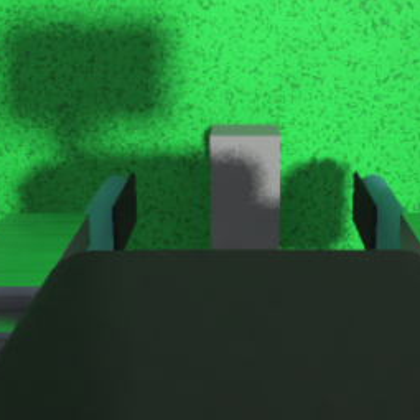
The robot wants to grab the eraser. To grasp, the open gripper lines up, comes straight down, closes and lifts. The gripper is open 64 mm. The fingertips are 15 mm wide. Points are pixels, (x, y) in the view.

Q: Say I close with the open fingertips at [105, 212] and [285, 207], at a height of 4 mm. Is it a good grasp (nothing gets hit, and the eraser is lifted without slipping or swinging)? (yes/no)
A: yes
